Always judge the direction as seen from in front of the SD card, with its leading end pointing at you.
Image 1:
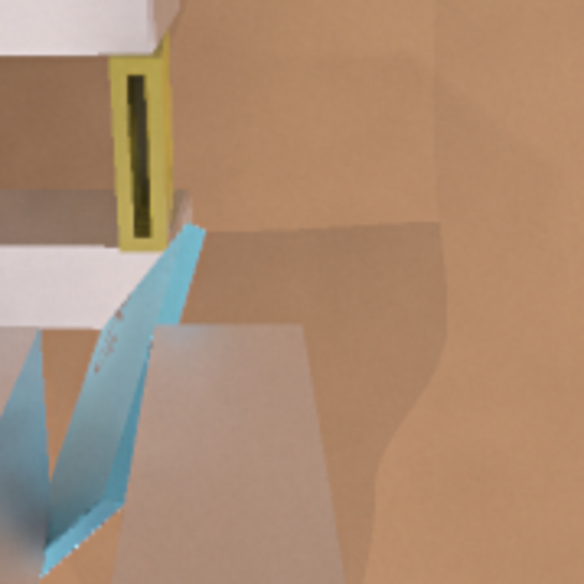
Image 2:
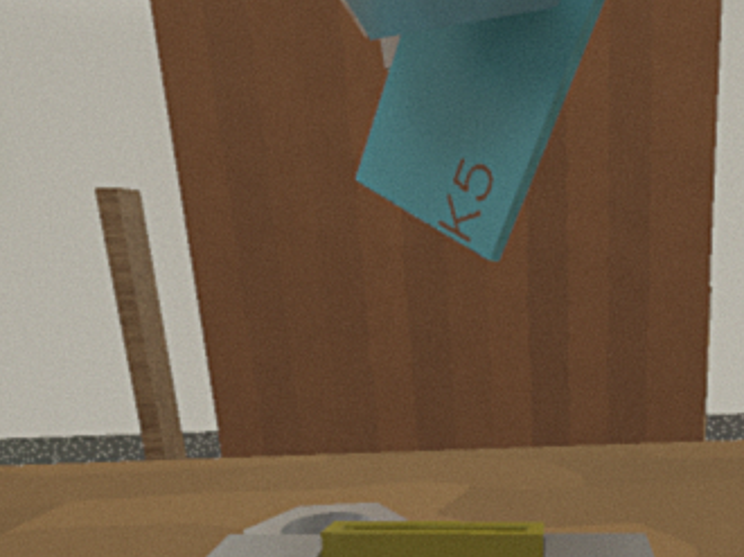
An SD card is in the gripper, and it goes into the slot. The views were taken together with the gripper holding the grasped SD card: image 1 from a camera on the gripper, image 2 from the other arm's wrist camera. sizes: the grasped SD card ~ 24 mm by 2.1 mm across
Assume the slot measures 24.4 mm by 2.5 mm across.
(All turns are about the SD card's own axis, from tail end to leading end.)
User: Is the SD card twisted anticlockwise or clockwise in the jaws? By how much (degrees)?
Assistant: anticlockwise, 27°
